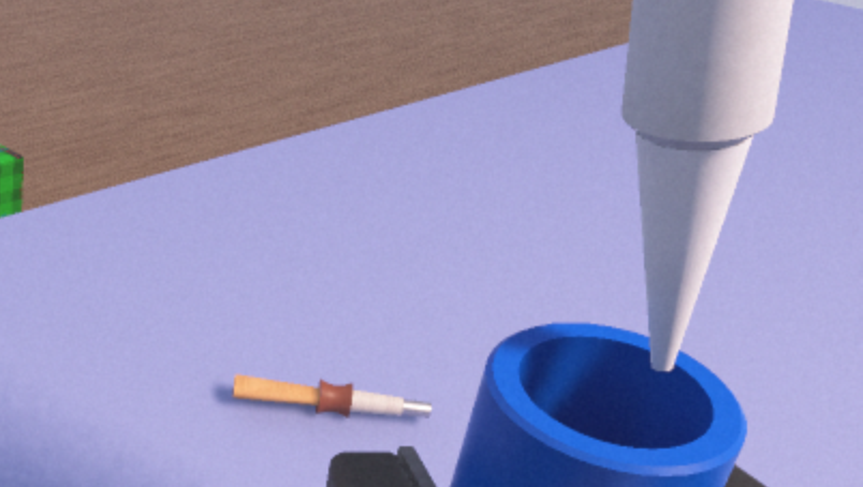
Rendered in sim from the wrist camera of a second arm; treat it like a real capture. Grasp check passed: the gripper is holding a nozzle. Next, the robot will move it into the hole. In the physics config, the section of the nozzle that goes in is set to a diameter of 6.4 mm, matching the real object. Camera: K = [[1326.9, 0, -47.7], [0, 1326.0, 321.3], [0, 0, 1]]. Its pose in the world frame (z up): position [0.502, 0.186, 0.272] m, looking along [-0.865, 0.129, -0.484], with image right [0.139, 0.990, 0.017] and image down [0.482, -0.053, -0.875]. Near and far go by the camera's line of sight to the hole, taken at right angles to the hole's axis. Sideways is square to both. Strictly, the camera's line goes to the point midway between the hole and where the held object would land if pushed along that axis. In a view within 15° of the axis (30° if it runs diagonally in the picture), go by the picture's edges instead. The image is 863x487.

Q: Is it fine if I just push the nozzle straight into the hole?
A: Not yet. Tilt the nozzle's tail end 10° right, pivoting on its tip. Shift the nozzle 2 mm left and 4 mm toward the camera. Then guide it straight in.
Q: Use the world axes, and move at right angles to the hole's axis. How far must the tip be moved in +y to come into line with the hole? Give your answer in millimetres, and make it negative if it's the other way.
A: -4
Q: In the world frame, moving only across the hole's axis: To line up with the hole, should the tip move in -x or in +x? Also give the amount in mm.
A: +x, 2 mm
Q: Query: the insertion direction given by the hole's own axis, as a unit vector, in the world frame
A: [-0.11, 0.03, -0.99]
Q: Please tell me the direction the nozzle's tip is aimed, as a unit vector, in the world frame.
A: [0.00, 0.18, -0.98]
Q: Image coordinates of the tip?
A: [661, 366]
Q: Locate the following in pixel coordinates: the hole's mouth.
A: [614, 389]
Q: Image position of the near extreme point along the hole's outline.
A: [594, 438]
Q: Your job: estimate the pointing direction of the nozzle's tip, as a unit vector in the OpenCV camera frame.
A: [0.16, 0.85, 0.50]
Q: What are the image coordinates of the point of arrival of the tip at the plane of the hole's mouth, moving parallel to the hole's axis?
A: [660, 369]
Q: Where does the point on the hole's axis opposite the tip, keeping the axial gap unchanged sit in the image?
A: [615, 386]
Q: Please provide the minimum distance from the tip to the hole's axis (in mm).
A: 5 mm
